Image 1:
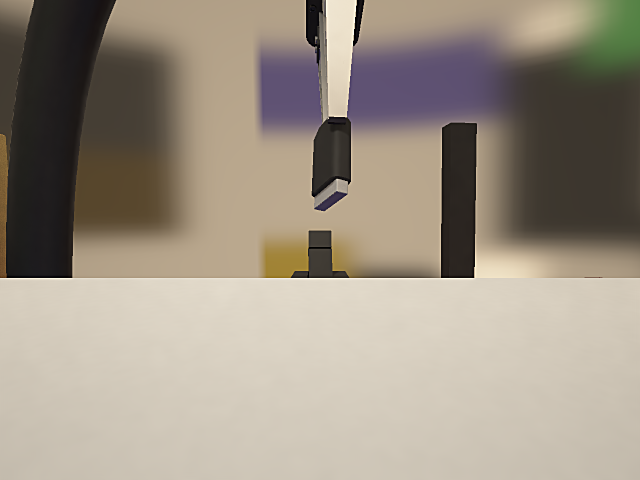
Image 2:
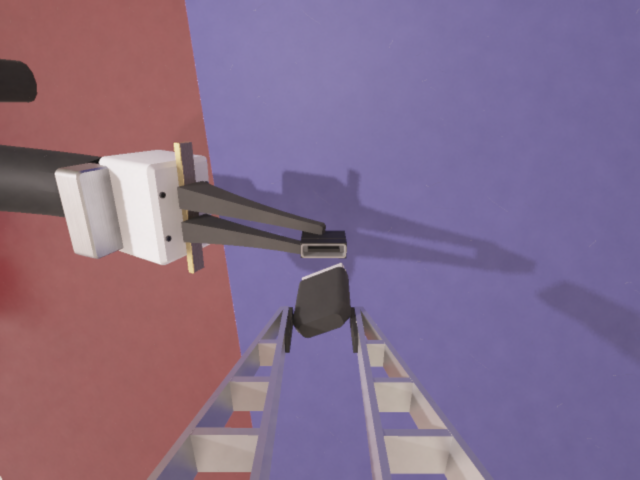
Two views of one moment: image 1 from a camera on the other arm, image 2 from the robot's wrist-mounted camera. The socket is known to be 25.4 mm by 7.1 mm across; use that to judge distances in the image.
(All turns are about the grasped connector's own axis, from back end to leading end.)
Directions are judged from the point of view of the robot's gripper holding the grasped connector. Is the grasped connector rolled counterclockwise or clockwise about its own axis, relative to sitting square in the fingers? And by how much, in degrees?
counterclockwise, 24°

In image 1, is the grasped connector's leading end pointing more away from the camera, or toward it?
toward
